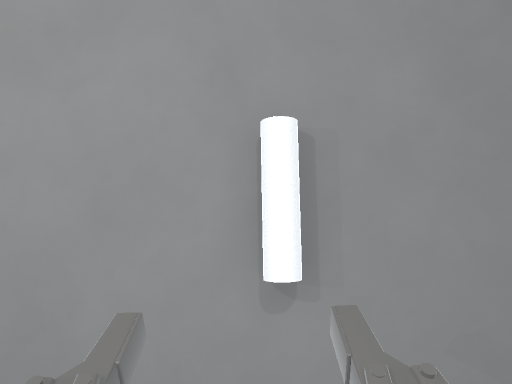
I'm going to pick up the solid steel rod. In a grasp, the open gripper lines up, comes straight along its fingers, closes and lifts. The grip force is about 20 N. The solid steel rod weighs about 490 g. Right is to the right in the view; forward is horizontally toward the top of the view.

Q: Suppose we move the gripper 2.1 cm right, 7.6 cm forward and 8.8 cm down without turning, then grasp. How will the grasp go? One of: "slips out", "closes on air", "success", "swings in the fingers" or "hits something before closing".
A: slips out

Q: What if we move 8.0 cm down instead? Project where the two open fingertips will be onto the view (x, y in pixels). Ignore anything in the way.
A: [185, 290] and [304, 286]

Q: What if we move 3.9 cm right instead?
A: [241, 326] and [427, 320]
